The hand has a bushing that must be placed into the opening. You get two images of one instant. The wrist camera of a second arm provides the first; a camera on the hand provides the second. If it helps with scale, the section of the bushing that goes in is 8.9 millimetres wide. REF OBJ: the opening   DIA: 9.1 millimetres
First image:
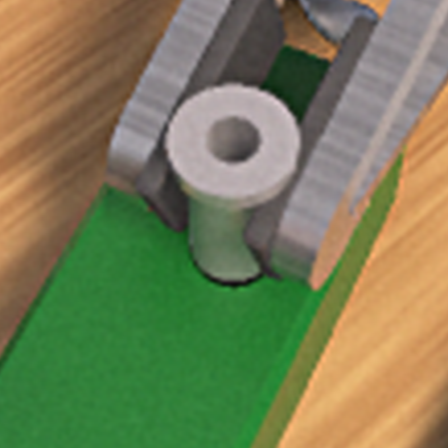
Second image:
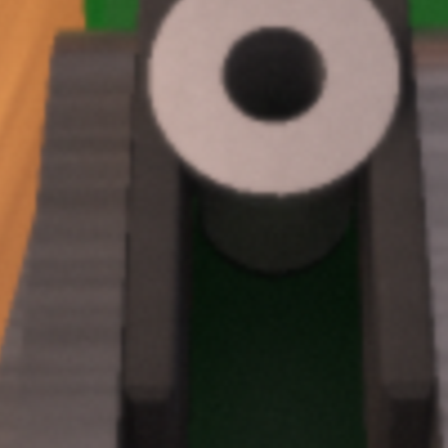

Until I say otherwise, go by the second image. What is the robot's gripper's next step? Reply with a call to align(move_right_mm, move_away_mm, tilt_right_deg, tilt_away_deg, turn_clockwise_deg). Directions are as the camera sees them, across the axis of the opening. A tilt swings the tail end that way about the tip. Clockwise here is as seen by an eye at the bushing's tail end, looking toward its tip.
align(0.0, 0.0, 0, 0, 0)
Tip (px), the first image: [233, 241]
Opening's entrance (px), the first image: [233, 248]
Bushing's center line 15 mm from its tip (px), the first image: [233, 162]
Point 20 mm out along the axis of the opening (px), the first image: [233, 139]
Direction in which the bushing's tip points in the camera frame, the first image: [-0.01, 0.53, 0.85]
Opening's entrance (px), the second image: [274, 201]
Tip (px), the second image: [275, 194]
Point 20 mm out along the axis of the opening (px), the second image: [274, 76]
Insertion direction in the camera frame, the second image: [0.00, 0.41, 0.91]
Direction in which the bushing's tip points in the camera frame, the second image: [0.01, 0.41, 0.91]
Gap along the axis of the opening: 1.3 mm
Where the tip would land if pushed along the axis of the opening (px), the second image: [275, 201]
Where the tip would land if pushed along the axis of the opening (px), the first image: [233, 248]
